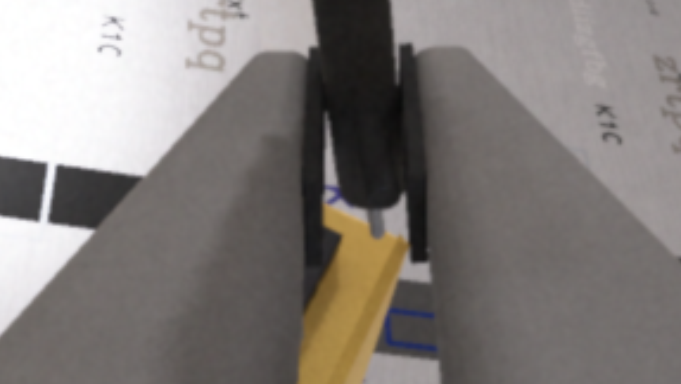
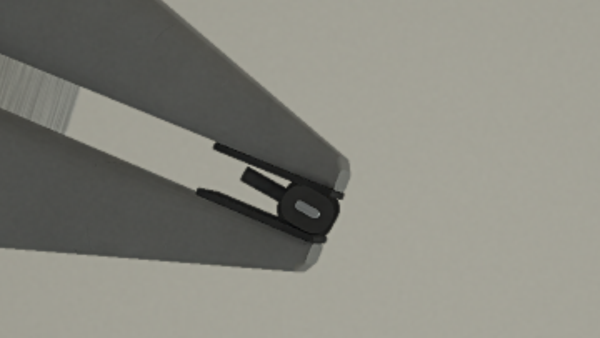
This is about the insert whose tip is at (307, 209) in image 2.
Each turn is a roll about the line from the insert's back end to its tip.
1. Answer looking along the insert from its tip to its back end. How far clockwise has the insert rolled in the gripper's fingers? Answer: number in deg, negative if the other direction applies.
8
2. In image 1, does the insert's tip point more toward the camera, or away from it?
away
